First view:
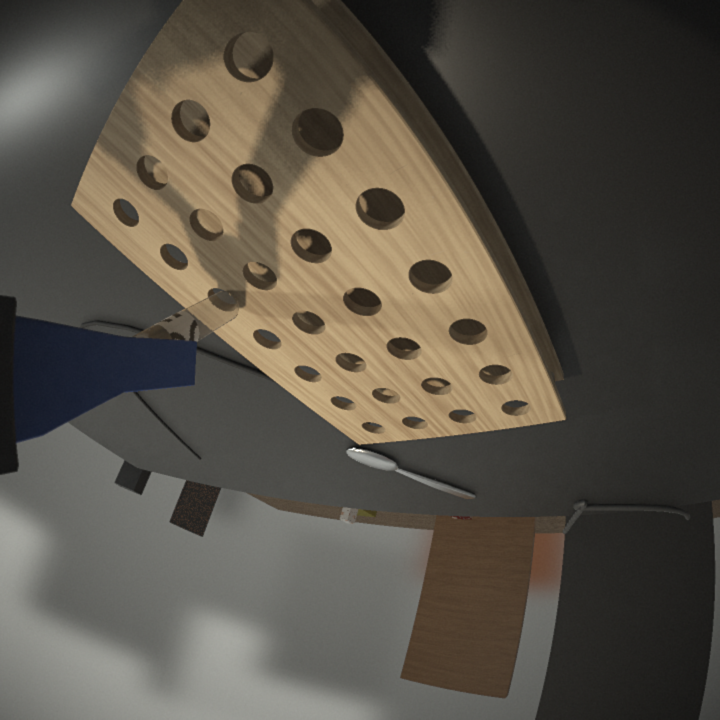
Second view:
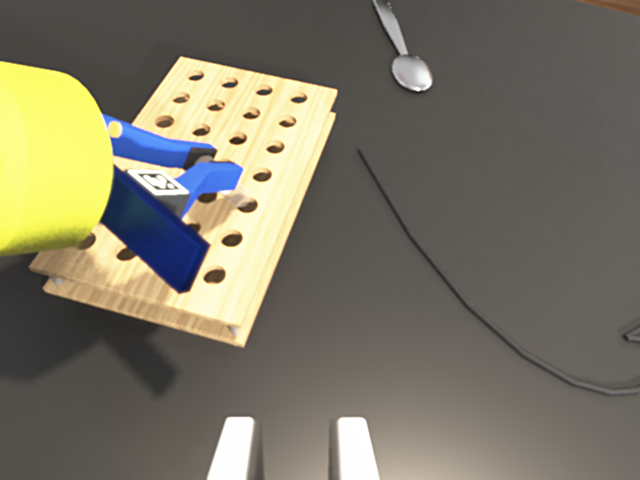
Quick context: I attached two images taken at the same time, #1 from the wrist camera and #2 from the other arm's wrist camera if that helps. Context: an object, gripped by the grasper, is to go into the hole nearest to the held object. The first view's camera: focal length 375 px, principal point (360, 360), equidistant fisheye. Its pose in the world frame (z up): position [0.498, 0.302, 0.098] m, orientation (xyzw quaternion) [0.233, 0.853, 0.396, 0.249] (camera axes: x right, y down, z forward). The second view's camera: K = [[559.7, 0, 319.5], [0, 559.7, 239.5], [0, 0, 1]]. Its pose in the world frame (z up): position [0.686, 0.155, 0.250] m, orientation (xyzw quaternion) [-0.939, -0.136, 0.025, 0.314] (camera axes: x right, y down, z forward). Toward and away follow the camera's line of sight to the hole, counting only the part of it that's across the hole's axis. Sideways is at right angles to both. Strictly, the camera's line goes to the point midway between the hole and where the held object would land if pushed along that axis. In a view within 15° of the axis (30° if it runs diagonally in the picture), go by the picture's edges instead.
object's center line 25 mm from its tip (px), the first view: (178, 332)
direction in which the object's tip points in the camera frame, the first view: [0.31, -0.43, 0.85]
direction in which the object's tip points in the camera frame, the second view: [0.26, 0.26, 0.93]

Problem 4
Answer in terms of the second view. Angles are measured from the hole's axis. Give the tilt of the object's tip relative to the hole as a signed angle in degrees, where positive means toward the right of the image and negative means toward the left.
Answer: +20.3°

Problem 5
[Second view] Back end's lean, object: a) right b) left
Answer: b
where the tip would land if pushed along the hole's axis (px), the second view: (242, 201)
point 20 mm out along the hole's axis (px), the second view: (244, 179)
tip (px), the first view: (227, 304)
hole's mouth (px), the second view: (247, 205)
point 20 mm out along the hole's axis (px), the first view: (194, 344)

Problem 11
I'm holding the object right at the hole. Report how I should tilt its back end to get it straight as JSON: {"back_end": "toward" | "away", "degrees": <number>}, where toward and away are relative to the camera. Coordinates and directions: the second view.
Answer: {"back_end": "away", "degrees": 18.1}
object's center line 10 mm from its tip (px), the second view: (234, 191)

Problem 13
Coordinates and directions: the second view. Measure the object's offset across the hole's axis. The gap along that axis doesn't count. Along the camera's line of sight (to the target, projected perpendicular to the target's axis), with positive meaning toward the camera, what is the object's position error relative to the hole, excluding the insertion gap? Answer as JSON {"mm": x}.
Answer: {"mm": -3}

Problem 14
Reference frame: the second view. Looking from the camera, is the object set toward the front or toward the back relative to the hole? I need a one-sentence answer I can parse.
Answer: It is set toward the back.
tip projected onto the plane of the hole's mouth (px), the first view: (230, 300)
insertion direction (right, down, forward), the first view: [0.24, -0.79, 0.56]
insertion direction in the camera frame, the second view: [-0.04, 0.60, 0.80]
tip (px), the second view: (241, 198)
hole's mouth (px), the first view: (221, 300)
